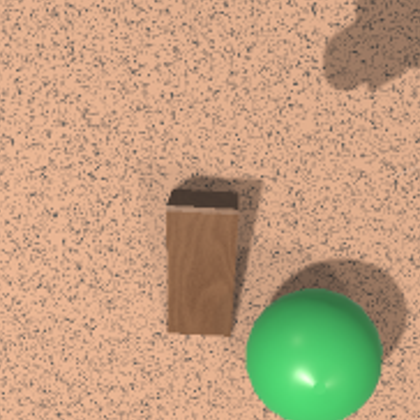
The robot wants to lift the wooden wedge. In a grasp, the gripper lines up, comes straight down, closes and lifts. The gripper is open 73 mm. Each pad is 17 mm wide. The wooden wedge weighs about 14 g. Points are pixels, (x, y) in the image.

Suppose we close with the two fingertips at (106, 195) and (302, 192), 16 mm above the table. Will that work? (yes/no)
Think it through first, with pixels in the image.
Way in: clear.
The fingers overlap it by 9 mm from their tips.
Width at the pads: 26 mm
Once gripped, the pads press on it head-on.
Weight: about 14 g
Center of mass: (202, 251), 21 mm horizontally from the middle of where it's gripped
The pads can hold that.
Answer: yes
